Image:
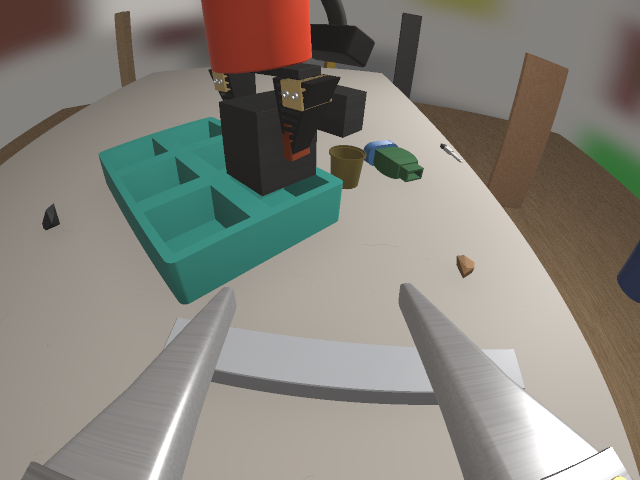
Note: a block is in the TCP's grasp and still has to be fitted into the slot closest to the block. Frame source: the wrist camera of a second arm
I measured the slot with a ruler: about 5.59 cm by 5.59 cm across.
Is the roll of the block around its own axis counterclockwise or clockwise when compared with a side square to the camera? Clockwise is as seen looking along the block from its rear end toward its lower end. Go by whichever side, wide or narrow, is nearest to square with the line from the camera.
counterclockwise

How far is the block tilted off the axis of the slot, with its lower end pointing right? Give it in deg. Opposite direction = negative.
2

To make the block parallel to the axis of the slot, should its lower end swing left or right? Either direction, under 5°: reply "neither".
neither

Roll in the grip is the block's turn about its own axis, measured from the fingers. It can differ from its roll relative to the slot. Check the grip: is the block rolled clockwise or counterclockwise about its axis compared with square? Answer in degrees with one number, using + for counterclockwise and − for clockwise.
-1

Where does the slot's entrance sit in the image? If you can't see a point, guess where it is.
(278, 179)

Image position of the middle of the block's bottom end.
(270, 173)

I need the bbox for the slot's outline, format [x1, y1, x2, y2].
[228, 158, 329, 207]

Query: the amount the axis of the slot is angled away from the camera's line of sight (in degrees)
61

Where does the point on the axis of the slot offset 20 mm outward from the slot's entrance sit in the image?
(278, 155)

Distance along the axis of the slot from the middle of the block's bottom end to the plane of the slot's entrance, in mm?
3 mm

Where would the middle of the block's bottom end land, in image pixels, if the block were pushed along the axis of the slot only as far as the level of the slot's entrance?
(270, 177)
